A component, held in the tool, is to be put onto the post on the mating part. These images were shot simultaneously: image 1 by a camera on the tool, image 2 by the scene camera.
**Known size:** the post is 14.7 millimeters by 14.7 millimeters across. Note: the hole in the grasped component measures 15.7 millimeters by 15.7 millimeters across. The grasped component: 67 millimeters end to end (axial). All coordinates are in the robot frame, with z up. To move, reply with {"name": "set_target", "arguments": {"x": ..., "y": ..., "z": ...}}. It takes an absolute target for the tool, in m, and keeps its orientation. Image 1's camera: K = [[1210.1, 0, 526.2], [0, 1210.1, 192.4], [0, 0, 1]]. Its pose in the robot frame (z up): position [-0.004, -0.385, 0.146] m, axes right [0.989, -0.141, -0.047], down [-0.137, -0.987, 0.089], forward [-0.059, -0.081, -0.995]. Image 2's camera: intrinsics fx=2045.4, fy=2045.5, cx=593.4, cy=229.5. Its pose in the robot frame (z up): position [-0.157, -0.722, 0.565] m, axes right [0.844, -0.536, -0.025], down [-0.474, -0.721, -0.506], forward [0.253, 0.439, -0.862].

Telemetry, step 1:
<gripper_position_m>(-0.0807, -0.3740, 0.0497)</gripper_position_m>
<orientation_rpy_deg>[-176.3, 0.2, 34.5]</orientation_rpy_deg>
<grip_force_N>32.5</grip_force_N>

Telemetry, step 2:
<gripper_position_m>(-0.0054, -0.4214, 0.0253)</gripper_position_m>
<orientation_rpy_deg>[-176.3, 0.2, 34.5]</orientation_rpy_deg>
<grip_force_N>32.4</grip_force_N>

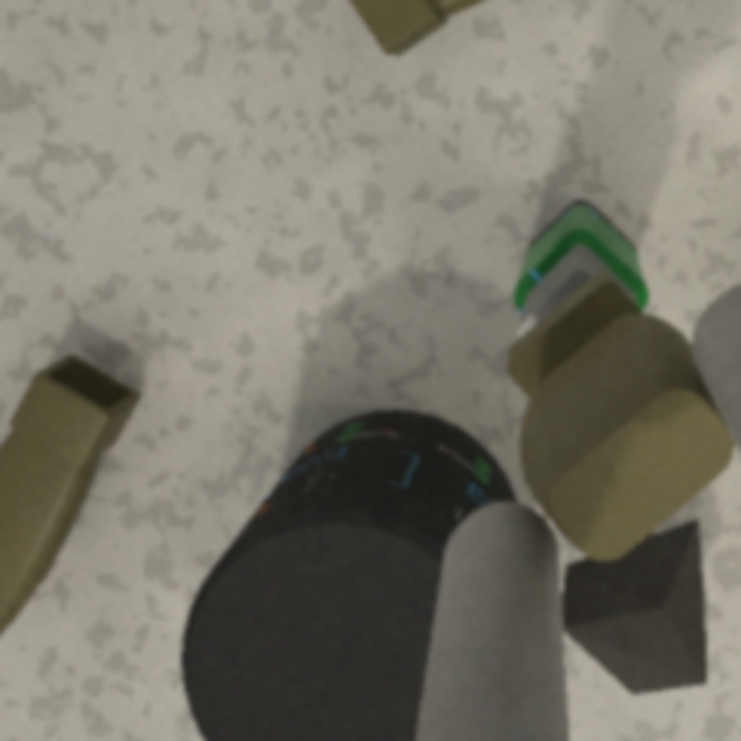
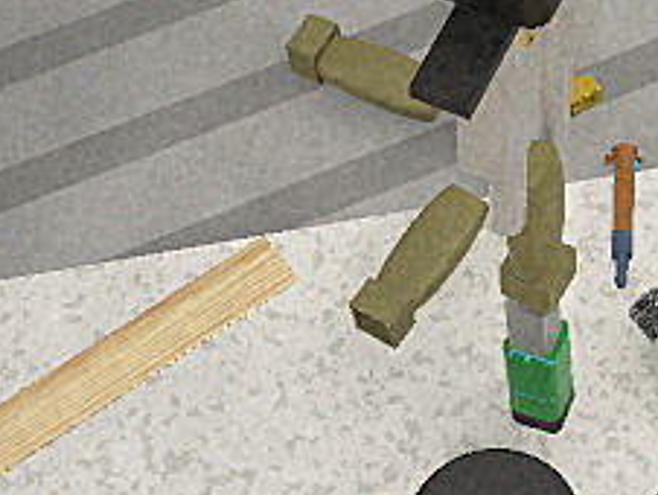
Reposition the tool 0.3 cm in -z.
{"name": "set_target", "arguments": {"x": -0.0054, "y": -0.4214, "z": 0.0223}}

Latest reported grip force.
32.4 N

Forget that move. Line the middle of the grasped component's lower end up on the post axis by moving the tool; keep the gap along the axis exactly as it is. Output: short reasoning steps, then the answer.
Now at (-0.0054, -0.4214, 0.0253)
Move by (-0.0019, 0.0025, 0.0000)
x: -0.0054 - 0.0019 = -0.0073
y: -0.4214 + 0.0025 = -0.4189
z: 0.0253 + 0.0000 = 0.0253
=> {"name": "set_target", "arguments": {"x": -0.0073, "y": -0.4189, "z": 0.0253}}

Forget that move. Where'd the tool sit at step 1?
(-0.0807, -0.3740, 0.0497)
